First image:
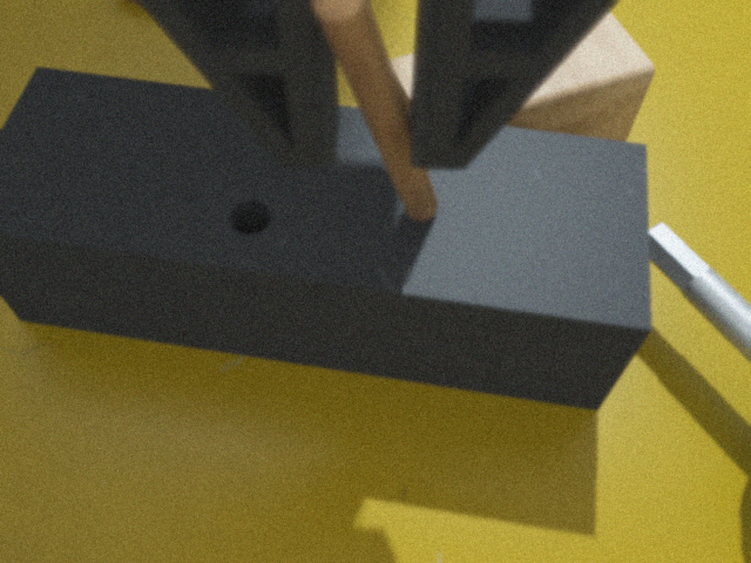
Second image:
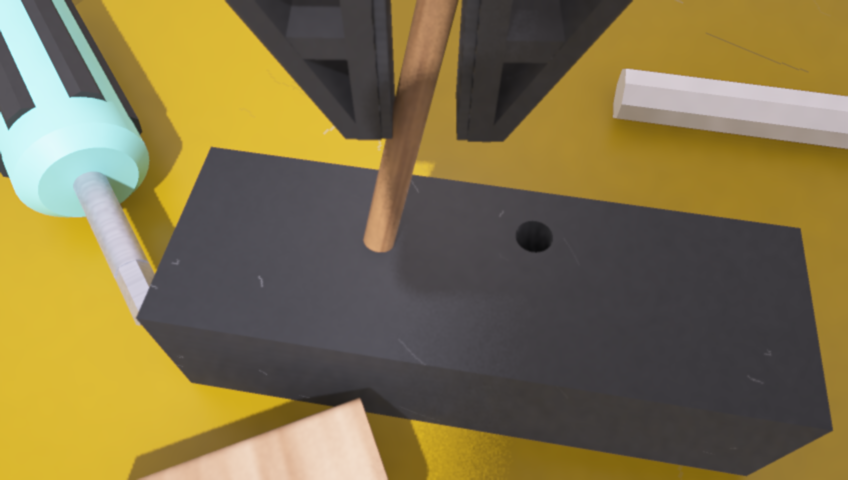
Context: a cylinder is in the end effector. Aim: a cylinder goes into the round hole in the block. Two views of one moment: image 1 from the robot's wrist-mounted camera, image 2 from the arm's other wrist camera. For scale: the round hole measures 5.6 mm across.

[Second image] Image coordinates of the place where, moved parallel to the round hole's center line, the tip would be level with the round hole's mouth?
(379, 244)

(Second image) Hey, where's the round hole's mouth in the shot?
(534, 236)

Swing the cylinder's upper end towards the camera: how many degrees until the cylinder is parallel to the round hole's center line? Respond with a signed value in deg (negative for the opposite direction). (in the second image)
16

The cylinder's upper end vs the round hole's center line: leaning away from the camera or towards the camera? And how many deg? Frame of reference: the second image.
away, 16°

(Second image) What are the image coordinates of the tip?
(378, 241)

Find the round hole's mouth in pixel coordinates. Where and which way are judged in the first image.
(250, 217)

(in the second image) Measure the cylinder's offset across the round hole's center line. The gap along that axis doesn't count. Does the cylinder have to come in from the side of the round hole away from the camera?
No

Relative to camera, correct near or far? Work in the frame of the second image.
Far

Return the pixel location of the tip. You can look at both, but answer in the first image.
(421, 205)

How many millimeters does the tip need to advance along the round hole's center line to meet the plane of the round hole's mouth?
1 mm

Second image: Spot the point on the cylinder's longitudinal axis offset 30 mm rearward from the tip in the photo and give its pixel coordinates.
(424, 55)

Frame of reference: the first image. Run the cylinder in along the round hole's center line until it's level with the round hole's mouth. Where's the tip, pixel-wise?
(421, 209)

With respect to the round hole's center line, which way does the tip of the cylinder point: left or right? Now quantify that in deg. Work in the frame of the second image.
left, 11°

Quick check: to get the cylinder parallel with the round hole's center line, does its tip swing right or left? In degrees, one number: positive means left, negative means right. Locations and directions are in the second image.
-11

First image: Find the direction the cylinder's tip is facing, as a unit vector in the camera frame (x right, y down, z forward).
[0.20, 0.28, 0.94]

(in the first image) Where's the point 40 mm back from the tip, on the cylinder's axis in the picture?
(352, 29)

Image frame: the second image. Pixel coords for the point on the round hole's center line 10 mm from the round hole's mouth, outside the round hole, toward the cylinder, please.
(545, 197)

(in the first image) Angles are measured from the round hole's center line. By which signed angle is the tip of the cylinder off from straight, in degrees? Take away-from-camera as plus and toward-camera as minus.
+14°

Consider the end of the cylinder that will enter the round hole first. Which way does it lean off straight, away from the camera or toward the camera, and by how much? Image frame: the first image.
Away from the camera, 14°
